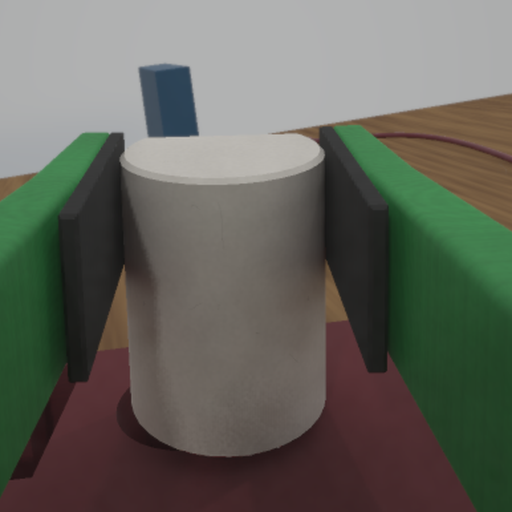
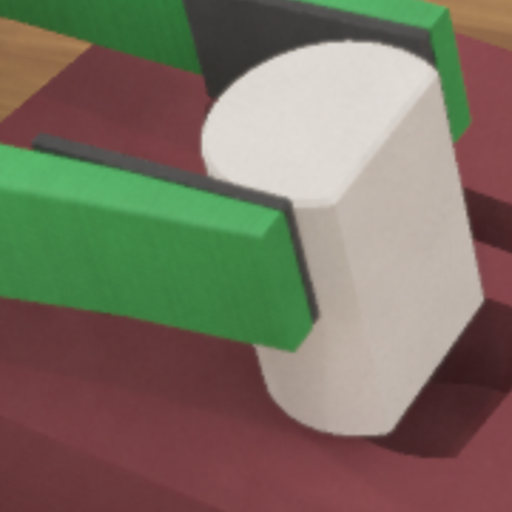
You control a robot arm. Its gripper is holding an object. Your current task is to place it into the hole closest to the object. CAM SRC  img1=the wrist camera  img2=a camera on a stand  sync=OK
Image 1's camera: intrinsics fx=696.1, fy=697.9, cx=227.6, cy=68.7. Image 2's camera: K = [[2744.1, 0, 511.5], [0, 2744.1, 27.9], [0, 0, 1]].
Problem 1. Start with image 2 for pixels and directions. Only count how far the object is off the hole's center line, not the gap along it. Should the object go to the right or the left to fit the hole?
It should go to the right.
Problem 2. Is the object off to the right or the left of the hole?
It's off to the left.
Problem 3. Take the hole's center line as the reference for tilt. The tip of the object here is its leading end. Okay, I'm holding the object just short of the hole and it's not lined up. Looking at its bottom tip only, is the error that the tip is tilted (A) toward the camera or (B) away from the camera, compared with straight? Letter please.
B
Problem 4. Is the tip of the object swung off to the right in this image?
Yes.
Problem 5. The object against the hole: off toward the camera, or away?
away
